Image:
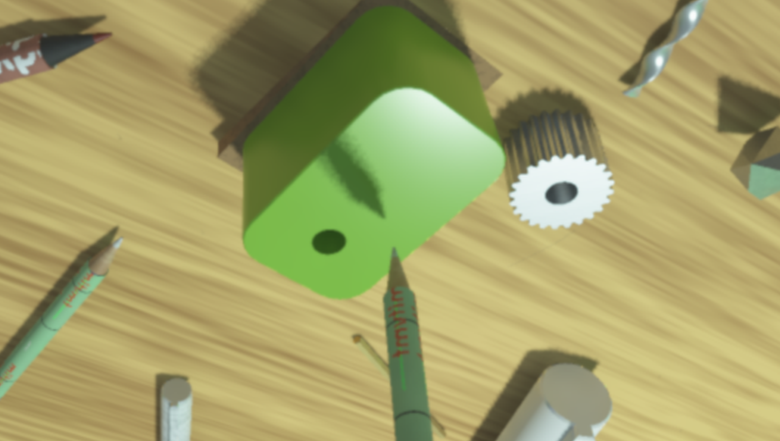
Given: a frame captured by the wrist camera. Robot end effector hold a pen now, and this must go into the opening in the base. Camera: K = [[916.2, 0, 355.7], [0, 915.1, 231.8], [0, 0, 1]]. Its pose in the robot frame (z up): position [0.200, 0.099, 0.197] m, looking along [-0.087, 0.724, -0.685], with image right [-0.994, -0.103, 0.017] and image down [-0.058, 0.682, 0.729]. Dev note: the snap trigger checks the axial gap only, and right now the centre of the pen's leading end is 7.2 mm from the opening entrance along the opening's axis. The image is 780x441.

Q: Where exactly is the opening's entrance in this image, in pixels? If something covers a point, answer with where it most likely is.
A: (329, 242)

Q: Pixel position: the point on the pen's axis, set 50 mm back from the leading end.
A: (411, 418)

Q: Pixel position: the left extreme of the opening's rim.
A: (311, 244)

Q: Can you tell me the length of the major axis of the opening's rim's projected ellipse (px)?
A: 35 px

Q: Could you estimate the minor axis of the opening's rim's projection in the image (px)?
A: 25 px

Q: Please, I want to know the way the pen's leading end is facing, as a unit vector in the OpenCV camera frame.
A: [-0.04, -0.68, 0.74]

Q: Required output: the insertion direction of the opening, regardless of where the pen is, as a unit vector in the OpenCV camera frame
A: [-0.09, -0.67, 0.74]

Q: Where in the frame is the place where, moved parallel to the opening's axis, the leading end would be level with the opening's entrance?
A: (390, 228)

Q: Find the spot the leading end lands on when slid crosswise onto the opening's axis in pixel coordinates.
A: (331, 262)

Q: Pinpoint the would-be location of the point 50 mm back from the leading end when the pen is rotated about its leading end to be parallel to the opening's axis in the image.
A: (423, 416)

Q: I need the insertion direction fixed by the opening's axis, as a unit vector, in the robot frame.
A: [0.06, 0.09, -0.99]

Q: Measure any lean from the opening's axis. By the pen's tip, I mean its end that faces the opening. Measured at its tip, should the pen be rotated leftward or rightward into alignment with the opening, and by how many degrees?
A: Leftward, 3°

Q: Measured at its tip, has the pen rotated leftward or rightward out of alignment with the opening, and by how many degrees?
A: Rightward, 3°

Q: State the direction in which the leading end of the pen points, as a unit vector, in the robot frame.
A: [0.02, 0.08, -1.00]

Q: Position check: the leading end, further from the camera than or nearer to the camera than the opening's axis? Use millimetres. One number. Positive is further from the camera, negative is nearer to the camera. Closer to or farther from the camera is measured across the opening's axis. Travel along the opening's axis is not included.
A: -1.9

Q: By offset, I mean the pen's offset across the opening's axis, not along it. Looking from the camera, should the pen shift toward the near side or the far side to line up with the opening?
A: Far side

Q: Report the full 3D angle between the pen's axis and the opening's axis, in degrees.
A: 3°
